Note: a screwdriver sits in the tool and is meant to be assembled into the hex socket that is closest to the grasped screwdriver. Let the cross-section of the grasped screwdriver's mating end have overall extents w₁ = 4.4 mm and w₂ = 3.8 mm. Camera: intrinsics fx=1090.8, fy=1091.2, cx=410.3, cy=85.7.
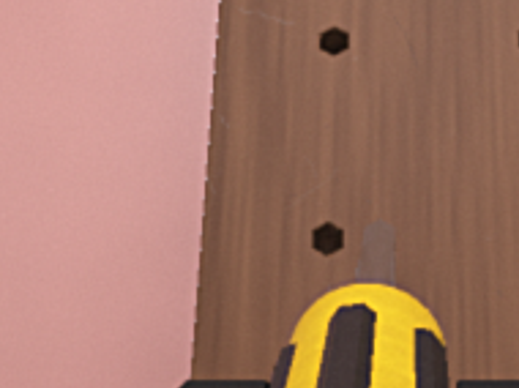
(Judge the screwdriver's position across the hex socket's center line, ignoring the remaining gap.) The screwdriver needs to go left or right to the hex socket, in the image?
Left
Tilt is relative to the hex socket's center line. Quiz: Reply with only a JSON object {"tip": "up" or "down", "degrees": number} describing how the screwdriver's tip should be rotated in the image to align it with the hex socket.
{"tip": "down", "degrees": 32}
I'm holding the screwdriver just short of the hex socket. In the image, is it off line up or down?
down
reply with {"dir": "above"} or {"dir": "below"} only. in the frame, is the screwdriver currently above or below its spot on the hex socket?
{"dir": "below"}
